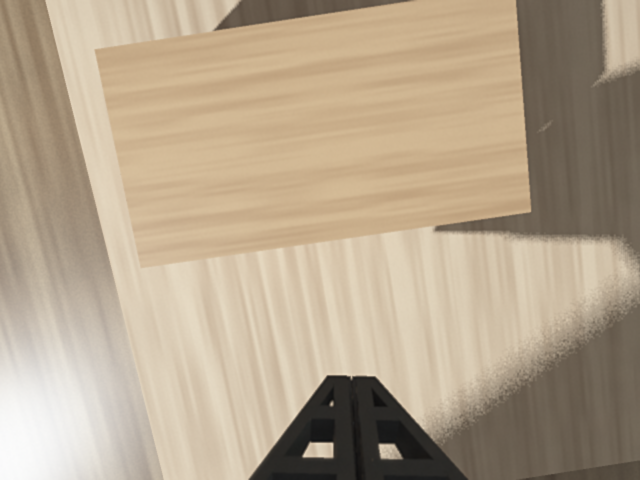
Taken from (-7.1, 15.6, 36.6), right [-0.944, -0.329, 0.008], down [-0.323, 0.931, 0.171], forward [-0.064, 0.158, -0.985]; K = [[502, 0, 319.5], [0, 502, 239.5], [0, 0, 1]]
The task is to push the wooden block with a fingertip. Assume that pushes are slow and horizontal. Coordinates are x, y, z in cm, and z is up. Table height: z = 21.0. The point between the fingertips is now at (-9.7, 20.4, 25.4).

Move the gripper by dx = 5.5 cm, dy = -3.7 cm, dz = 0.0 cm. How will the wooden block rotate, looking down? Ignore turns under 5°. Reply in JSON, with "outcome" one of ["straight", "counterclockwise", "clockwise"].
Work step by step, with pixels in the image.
The push goes from (350, 381) to (174, 158).
In the image, it goes mostly up.
The center of mass is at (318, 136).
The push's line passes left of the center of mass.
Pushing up, left of the center of mass, turns it clockwise.
Answer: {"outcome": "clockwise"}

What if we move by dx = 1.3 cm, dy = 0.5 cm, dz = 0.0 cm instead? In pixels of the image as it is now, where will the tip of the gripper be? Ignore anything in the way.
(292, 383)

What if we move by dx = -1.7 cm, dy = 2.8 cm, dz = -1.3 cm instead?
(372, 468)

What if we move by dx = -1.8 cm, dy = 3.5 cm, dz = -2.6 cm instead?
(360, 462)
